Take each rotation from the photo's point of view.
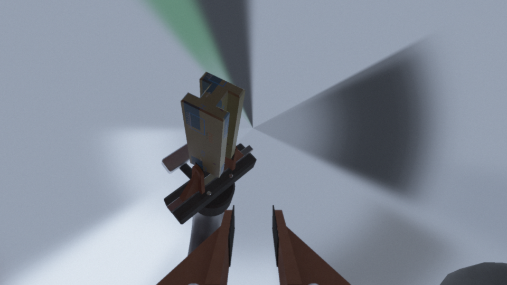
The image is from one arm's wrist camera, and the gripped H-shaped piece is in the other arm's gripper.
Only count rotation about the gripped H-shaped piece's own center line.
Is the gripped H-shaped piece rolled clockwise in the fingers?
No
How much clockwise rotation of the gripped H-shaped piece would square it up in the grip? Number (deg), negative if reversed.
+21
